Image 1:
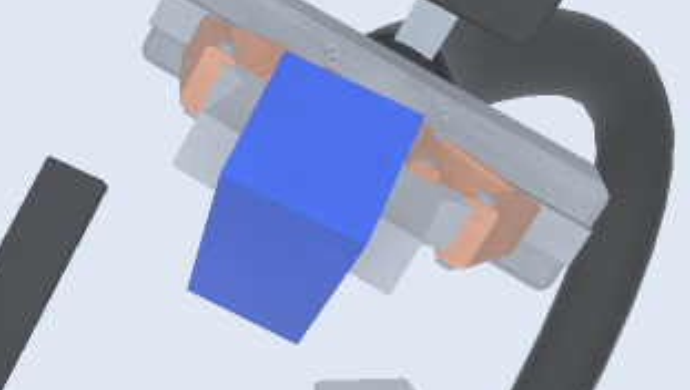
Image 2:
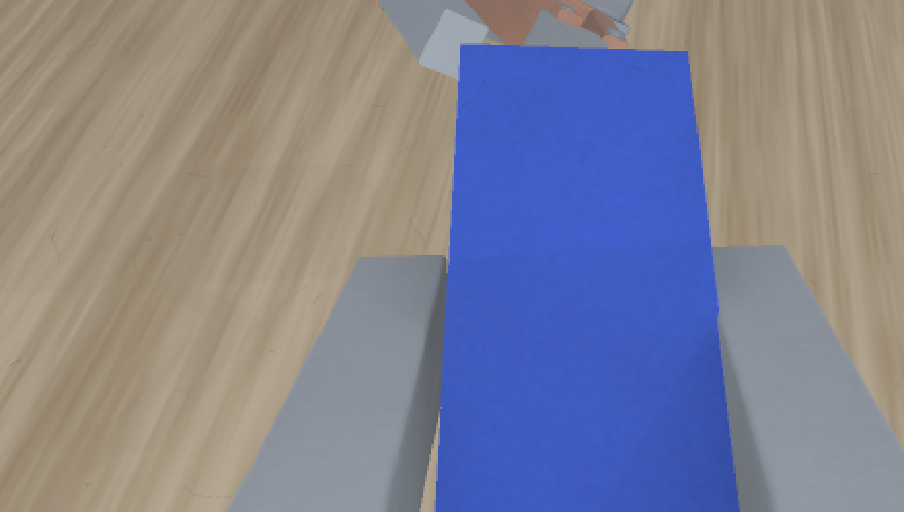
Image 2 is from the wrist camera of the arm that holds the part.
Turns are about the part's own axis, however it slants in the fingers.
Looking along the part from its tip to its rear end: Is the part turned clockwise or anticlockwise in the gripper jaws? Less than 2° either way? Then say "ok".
Anticlockwise
